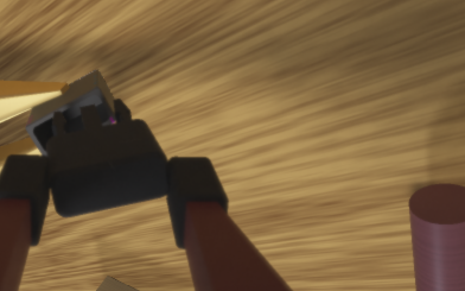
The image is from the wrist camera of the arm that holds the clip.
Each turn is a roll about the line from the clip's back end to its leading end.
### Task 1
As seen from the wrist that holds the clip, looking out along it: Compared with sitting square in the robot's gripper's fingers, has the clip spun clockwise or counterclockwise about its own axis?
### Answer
counterclockwise
